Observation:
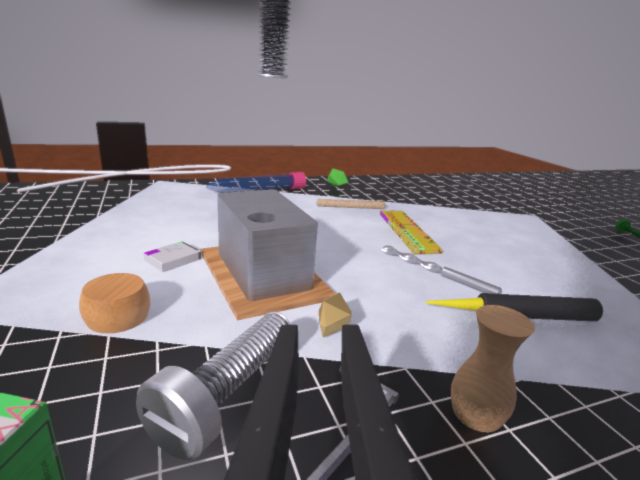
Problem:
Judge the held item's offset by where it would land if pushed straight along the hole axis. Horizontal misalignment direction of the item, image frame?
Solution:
right
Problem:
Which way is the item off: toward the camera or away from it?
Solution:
Away from the camera, 11.7 mm.
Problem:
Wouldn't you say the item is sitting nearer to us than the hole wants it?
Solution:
No
